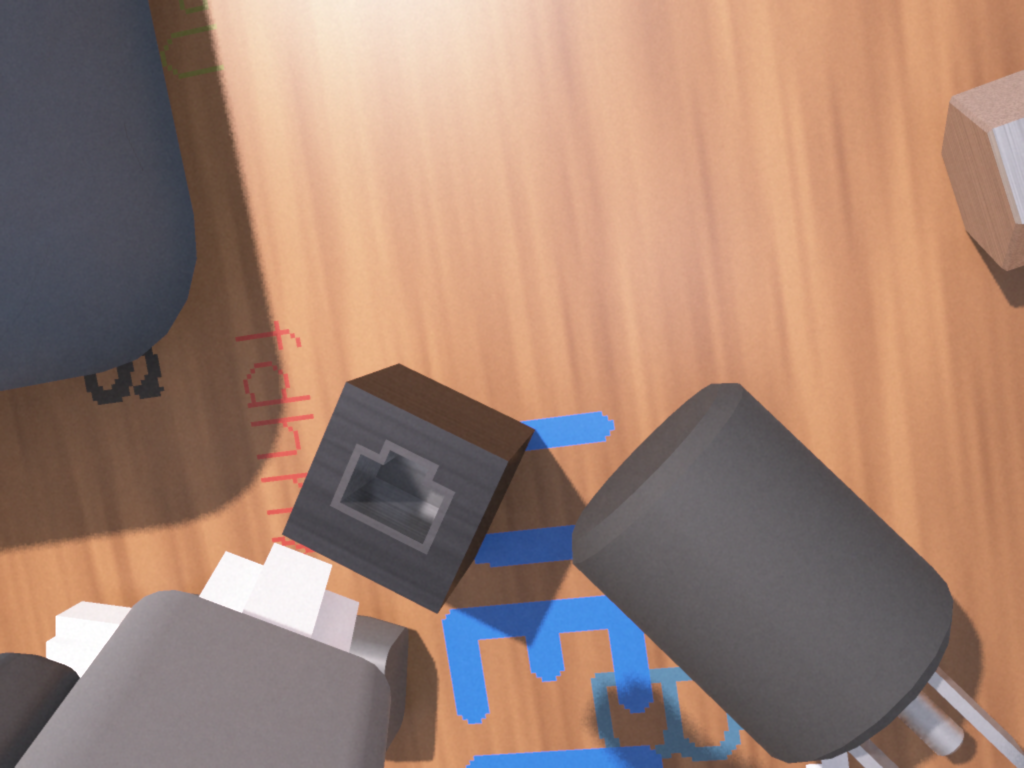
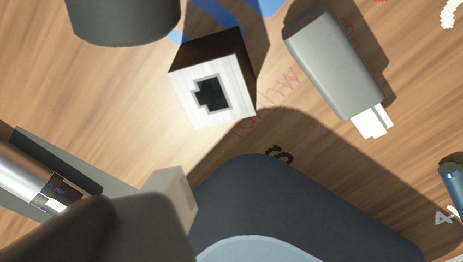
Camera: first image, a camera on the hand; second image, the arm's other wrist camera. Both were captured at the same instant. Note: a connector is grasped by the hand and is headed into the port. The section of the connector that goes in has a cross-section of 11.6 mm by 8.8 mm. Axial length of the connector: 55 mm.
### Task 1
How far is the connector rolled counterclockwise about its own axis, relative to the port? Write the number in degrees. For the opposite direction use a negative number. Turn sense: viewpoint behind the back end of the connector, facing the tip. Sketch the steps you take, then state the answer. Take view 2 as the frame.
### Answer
Across its tip, its midline runs from [159, 192] to [194, 186]
Matched to the port, that would run from [159, 192] to [194, 186]
So it's rolled about 0°
=> 0
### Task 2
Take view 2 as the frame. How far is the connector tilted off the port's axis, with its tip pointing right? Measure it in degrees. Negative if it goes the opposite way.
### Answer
9
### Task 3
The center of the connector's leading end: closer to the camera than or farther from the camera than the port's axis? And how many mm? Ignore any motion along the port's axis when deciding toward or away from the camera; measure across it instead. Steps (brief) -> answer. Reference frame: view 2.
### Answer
View 2: tip at [176, 189], port at [213, 94]
View 1: tip at [278, 610], port at [391, 498]
Let g be the gap along the axis, d the offset away from view 2's camera, and s the offset to the right in view 2
s ≈ -3.7 mm
In view 2 it looks 22.2 mm out along the axis: 0.53 g + 0.85 d + 0.03 s = 22.2
In view 1 it looks 1.1 mm across the axis (down is positive): -0.99 d - 0.13 s = 1.1
Solving: g = 43.1 mm, d = -0.6 mm
=> 0.6 mm closer
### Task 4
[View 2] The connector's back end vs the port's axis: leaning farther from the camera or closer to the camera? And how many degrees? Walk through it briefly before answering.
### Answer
If it were straight, the connector would be seen about 49° from end-on
It's seen about 38° from end-on
Its back end leans 49 - 38 = 11° closer to the camera, so its tip points farther from the camera
=> 11° closer
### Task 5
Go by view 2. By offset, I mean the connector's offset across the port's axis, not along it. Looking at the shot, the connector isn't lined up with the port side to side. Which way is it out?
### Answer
Left
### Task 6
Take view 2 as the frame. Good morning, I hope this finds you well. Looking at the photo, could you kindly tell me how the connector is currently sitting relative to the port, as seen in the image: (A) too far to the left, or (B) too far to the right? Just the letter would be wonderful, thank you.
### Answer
A
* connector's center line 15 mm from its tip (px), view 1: [240, 710]
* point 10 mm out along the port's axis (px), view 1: [367, 519]
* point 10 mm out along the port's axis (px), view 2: [209, 112]
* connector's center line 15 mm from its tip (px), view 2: [151, 234]
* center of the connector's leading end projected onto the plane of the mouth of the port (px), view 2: [202, 90]
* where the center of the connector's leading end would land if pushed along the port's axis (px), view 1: [417, 489]
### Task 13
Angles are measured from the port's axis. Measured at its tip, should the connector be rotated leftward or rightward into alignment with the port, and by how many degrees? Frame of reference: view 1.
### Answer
Rightward, 14°
